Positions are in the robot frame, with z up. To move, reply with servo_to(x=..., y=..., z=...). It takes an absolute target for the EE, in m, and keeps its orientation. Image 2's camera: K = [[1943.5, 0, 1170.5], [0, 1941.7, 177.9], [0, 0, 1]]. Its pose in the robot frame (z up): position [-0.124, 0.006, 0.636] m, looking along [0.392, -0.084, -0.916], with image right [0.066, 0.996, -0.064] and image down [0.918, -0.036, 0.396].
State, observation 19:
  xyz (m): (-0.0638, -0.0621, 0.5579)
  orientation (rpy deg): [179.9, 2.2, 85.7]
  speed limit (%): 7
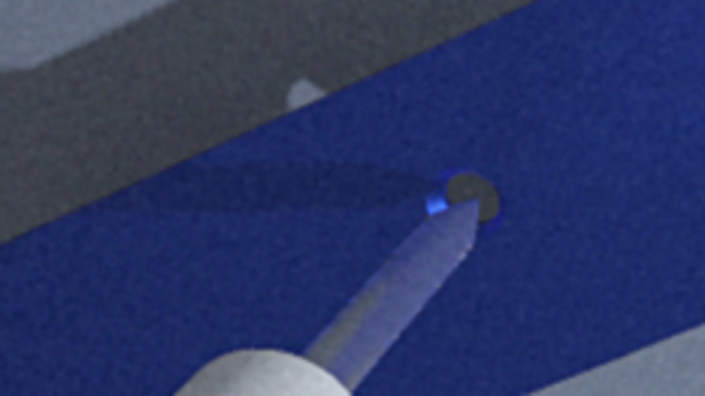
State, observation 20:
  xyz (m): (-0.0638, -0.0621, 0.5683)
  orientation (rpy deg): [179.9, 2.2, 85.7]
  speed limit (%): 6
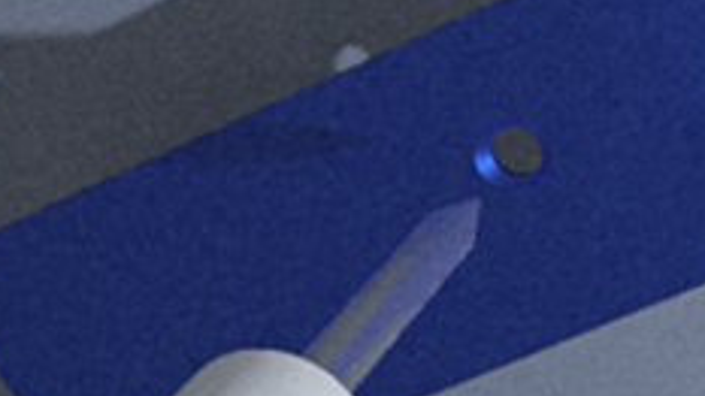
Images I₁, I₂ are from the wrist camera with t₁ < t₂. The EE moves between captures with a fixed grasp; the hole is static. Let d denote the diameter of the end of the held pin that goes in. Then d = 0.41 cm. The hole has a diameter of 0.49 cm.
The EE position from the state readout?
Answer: (-0.0638, -0.0621, 0.5683)
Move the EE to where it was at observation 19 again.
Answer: servo_to(x=-0.0638, y=-0.0621, z=0.5579)
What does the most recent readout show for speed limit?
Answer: 6%
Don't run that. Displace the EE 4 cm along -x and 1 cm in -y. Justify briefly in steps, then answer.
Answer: Now at (-0.0638, -0.0621, 0.5683)
Move by (-0.0400, -0.0100, 0.0000)
x: -0.0638 - 0.0400 = -0.1038
y: -0.0621 - 0.0100 = -0.0721
z: 0.5683 + 0.0000 = 0.5683
So: servo_to(x=-0.1038, y=-0.0721, z=0.5683)
